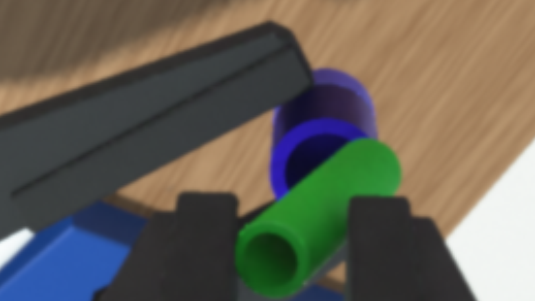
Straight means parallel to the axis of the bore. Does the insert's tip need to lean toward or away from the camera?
It needs to lean toward the camera.

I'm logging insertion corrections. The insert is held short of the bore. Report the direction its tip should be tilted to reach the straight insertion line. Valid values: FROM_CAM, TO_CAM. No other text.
TO_CAM

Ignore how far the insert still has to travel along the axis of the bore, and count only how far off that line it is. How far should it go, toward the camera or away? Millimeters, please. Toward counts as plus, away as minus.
-3.4 mm

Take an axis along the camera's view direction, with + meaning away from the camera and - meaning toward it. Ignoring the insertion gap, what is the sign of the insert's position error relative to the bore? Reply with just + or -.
-

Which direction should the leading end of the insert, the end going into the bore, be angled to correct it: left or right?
left

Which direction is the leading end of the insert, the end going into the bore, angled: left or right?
right

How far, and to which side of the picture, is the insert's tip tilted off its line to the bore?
18° to the right

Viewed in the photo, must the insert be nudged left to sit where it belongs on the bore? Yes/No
Yes
